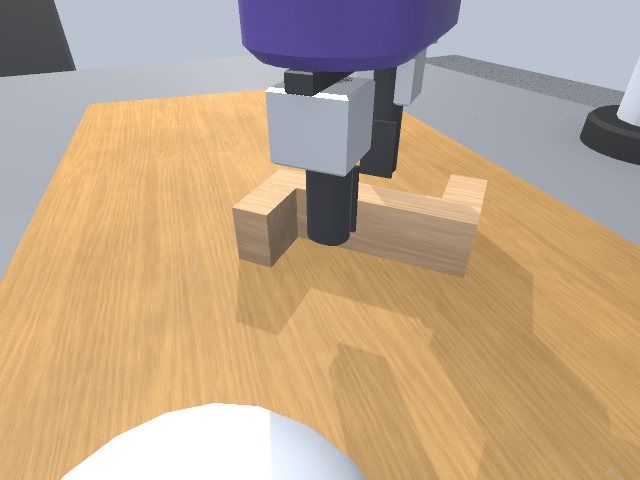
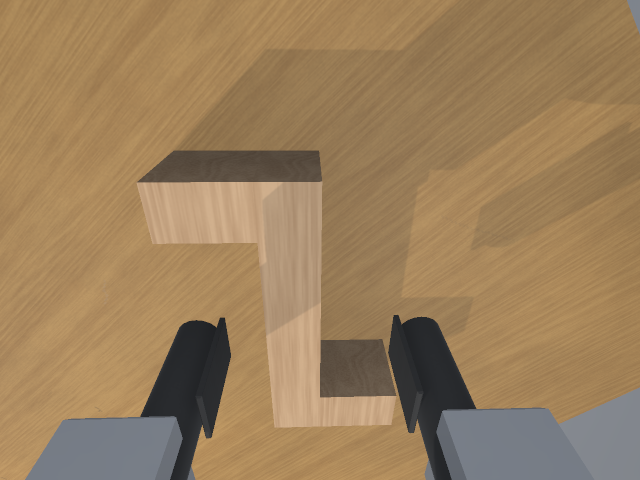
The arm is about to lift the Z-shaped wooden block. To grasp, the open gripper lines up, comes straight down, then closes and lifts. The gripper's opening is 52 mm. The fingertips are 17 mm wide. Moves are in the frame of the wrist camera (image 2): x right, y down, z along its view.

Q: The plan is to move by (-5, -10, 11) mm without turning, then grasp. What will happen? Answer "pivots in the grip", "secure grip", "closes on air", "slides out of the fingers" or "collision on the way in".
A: secure grip

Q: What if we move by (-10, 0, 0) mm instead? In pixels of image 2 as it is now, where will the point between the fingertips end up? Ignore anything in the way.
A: (280, 336)

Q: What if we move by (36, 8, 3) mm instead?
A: (420, 357)

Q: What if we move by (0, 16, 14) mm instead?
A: (311, 369)
